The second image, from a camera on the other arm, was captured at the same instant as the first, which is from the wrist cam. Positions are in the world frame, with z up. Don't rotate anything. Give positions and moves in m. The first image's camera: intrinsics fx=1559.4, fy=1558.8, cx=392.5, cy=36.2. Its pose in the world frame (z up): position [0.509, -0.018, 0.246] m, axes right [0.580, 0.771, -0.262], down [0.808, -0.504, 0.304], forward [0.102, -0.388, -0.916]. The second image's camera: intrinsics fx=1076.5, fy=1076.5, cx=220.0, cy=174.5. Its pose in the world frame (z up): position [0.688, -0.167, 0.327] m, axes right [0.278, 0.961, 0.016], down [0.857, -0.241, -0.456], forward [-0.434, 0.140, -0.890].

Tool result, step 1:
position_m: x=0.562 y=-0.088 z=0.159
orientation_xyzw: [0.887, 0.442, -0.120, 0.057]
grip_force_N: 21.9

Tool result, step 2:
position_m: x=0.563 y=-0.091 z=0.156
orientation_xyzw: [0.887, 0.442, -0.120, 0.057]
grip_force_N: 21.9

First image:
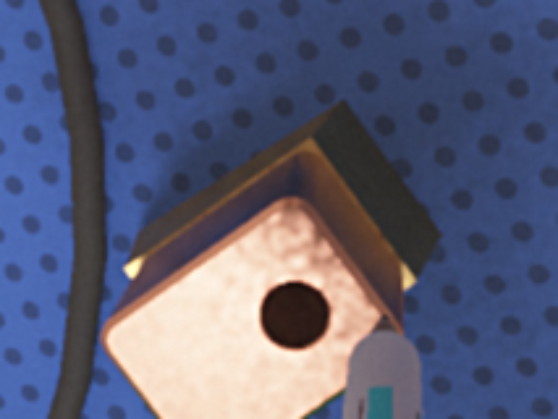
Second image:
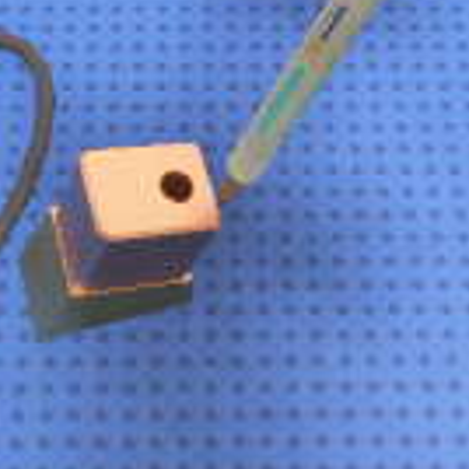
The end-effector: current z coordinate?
0.156
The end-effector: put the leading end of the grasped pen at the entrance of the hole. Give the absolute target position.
x=0.555 y=-0.101 z=0.159
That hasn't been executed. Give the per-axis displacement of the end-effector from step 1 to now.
x=0.001 y=-0.003 z=-0.003
